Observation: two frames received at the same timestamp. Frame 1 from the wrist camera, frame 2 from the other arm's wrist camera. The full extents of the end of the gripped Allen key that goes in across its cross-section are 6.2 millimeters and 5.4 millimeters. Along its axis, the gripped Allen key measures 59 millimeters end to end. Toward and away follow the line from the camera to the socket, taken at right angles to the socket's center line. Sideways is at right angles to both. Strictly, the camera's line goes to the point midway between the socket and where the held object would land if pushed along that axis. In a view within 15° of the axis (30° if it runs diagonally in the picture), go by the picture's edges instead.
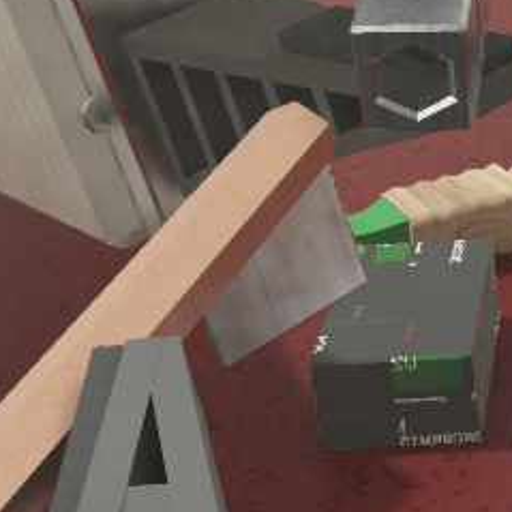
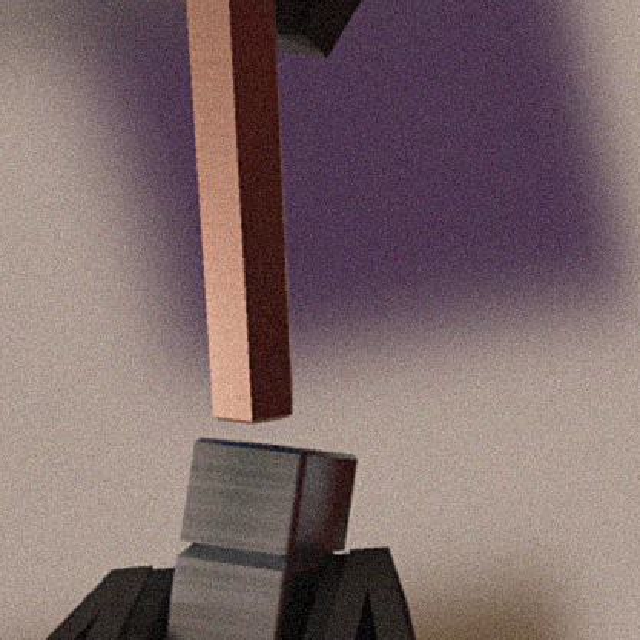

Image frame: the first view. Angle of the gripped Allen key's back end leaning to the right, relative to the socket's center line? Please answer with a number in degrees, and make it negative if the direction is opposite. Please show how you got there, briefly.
Tip at (303, 130)
30 mm back along its center line: (75, 393)
If it were straight, that would be at (221, 410)
The difference has a component of 150.6 px to the left
At about 16.4 px/mm, that's 150.6 / 16.4 = 9.2 mm
Its back end leans asin(9.2 / 30) = 18° that way, so its tip points to the right
=> -18
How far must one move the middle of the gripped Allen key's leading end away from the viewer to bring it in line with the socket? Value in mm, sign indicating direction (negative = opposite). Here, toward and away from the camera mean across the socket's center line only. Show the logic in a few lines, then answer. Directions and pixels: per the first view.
The first view: tip at (303, 130), socket at (413, 81)
The second view: tip at (255, 414), socket at (280, 446)
Let g be the gap along the axis, d the offset away from the first view's camera, and s the offset to the right in the first view
s ≈ -7.4 mm
In the first view it looks 5.5 mm out along the axis: 0.57 g + 0.82 d + 0.05 s = 5.5
In the second view it looks 2.2 mm out along the axis: 1.0 g - 0.01 d + 0.01 s = 2.2
Solving: g = 2.3 mm, d = 5.5 mm
=> -5.5
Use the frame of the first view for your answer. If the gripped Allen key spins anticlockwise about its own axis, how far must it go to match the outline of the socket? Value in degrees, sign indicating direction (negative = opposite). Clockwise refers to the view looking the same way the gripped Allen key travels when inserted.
0
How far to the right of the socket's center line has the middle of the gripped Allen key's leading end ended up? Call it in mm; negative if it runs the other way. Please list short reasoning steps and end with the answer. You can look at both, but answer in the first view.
Tip at (303, 130), socket at (413, 81)
Gap along the axis ≈ 2.4 mm
Pushed straight in, it lands at (308, 113)
Its miss has a component of 93.8 px to the left
Scale that way ≈ 12.72 px/mm
Offset = 93.8 / 12.72 = 7.4 mm
=> -7.4
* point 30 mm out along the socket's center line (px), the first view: (360, 348)
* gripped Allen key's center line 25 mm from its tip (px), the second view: (236, 73)
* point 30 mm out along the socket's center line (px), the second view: (330, 104)
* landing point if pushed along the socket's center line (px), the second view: (250, 445)
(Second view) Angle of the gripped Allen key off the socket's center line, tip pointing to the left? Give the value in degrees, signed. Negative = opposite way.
-10
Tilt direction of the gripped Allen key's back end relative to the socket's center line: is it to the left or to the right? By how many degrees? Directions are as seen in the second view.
left, 10°
